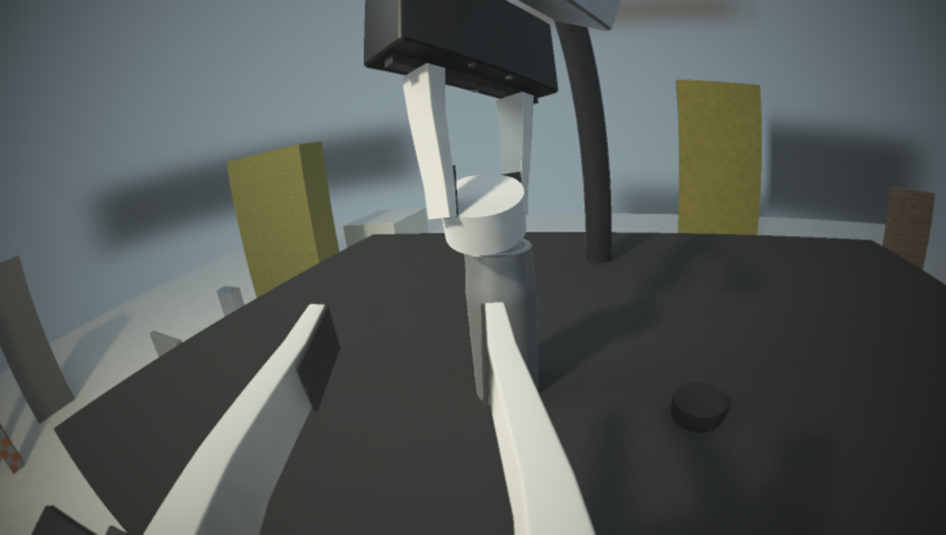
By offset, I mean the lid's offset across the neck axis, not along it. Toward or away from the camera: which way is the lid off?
Toward the camera

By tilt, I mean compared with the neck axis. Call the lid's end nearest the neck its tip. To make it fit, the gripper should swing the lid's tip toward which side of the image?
Left

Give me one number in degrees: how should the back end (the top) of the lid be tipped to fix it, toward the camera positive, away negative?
-21°

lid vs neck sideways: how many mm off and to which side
7.3 mm, left

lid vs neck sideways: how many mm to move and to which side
7.3 mm, right
